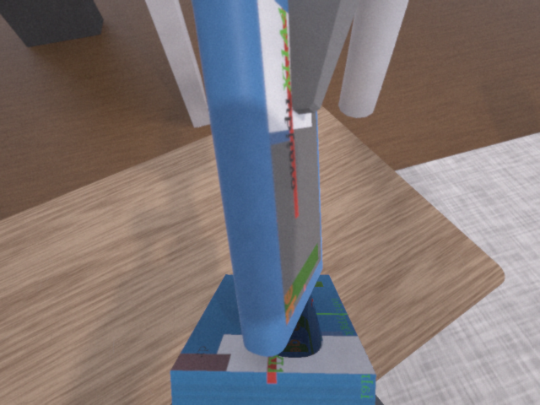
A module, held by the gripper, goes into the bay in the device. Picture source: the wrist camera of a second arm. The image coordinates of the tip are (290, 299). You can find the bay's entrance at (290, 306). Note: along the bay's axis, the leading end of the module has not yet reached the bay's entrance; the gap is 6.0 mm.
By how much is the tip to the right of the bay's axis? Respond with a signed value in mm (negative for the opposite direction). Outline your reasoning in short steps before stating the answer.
Tip at (290, 299), bay at (290, 306)
Gap along the axis ≈ 6.0 mm
Pushed straight in, it lands at (290, 321)
Its miss has a component of 0.1 px to the left
Scale that way ≈ 3.65 px/mm
Offset = 0.1 / 3.65 = 0.0 mm
So: 0.0
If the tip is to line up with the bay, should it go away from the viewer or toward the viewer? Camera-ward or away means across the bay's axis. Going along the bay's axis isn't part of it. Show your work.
Tip at (290, 299), bay at (290, 306)
Gap along the axis ≈ 6.0 mm
Pushed straight in, it lands at (290, 321)
Its miss has a component of 14.5 px toward the viewer
Scale that way ≈ 1.96 px/mm
Offset = 14.5 / 1.96 = 7.4 mm
So: away
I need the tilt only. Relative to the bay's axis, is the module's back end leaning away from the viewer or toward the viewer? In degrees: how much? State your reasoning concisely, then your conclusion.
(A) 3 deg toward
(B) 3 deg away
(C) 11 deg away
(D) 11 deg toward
If it were straight, the module would be seen about 63° from end-on
It's seen about 52° from end-on
Its back end leans 63 - 52 = 11° toward the viewer, so its tip points away from the viewer
So: D
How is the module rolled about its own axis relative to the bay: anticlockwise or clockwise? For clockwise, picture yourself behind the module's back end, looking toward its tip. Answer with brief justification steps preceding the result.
Across its tip, its midline runs from (277, 296) to (304, 302)
Matched to the bay, that would run from (276, 300) to (305, 298)
So it's rolled about 23° clockwise
So: clockwise
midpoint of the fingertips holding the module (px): (273, 115)
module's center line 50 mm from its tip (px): (274, 89)
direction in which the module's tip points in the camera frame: [0.09, 0.95, 0.29]
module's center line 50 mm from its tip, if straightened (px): (289, 97)
